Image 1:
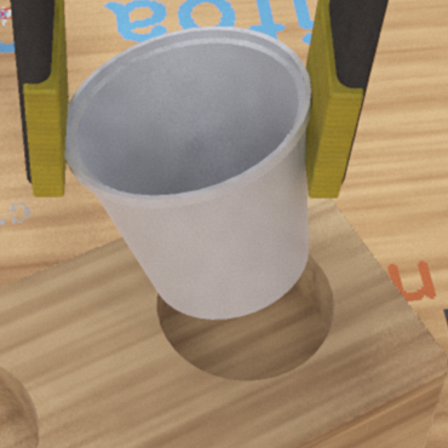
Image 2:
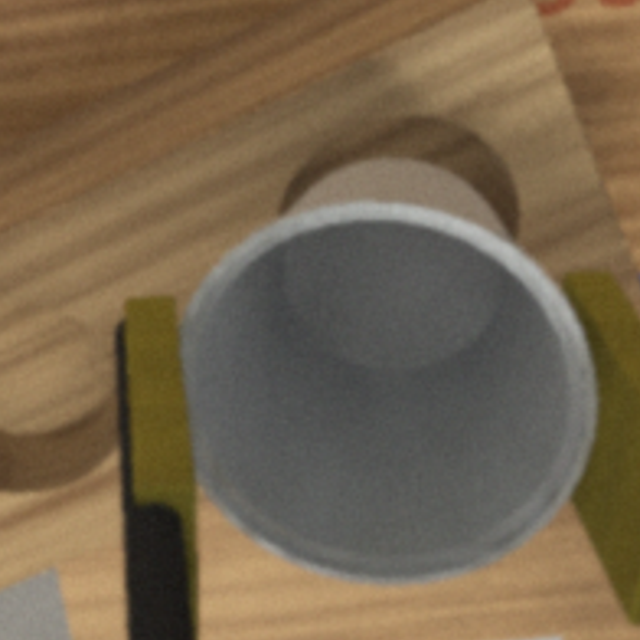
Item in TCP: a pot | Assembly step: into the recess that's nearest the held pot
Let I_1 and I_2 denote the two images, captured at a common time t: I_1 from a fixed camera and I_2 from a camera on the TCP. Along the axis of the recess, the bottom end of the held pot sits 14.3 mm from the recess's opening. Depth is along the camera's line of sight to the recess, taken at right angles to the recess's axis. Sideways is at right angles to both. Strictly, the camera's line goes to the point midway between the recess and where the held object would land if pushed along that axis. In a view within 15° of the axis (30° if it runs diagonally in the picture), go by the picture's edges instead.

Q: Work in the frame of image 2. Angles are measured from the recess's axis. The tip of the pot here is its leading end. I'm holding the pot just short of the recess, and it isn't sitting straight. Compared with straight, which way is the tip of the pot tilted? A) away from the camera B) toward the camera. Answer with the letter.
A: A

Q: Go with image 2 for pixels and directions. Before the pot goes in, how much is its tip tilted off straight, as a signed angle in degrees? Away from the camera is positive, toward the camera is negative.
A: +13°
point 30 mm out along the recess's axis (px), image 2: [440, 341]
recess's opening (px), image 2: [397, 229]
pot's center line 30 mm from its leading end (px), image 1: [196, 146]
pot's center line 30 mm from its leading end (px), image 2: [380, 365]
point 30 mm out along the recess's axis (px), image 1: [251, 214]
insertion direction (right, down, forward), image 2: [-0.05, -0.47, 0.88]
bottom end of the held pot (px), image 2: [391, 269]
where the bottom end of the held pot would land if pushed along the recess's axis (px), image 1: [228, 296]

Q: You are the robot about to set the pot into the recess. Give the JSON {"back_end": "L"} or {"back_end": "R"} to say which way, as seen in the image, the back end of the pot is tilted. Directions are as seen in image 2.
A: {"back_end": "L"}

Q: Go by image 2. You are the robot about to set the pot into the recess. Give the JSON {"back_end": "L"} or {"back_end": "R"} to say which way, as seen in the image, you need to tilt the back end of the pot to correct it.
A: {"back_end": "R"}
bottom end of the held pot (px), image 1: [229, 256]
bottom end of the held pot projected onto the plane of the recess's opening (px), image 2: [374, 220]
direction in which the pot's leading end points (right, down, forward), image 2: [0.18, -0.34, 0.92]
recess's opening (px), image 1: [245, 302]

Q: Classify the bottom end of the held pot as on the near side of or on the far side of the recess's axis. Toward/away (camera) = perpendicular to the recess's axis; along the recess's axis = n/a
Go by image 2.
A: near side

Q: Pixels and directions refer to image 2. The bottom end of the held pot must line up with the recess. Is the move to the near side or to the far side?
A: far side

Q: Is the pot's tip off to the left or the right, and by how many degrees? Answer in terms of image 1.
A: The right, 14°

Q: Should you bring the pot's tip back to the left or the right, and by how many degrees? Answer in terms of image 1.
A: The left, 14°
